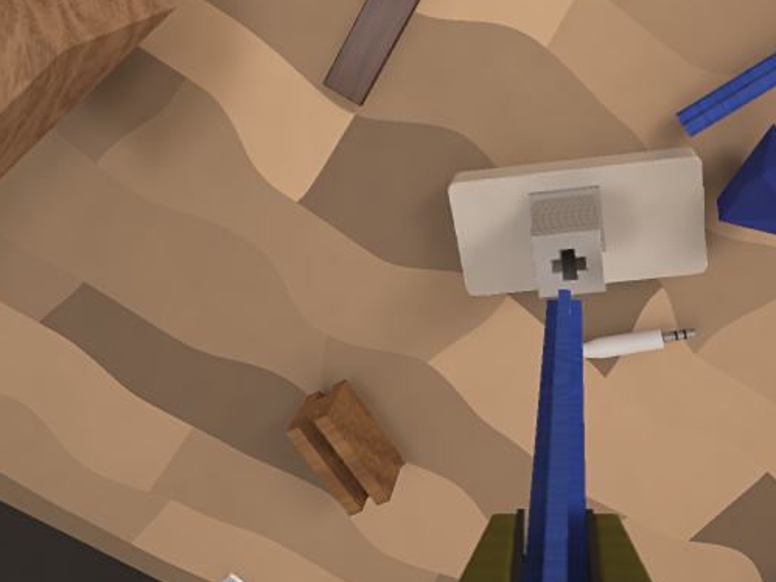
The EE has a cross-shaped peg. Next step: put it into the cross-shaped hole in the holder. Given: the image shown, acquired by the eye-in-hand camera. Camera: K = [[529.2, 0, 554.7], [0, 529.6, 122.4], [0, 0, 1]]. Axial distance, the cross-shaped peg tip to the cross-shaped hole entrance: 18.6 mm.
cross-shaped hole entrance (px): [568, 265]
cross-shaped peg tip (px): [564, 304]
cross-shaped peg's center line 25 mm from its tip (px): [562, 370]
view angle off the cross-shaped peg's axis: 35°
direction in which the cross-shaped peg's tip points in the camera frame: [0.04, -0.27, 0.96]
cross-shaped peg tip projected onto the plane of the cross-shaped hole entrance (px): [564, 268]
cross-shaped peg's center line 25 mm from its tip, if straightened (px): [564, 370]
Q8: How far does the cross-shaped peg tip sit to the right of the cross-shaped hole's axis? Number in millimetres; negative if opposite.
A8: -1.3
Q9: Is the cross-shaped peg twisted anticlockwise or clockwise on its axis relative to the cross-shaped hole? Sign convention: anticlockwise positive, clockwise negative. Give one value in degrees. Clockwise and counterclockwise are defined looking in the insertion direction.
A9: -7
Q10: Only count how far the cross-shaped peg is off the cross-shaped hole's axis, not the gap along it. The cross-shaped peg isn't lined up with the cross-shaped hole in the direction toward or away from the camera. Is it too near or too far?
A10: Too far
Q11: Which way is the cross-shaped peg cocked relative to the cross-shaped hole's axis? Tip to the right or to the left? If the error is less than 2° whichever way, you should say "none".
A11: none
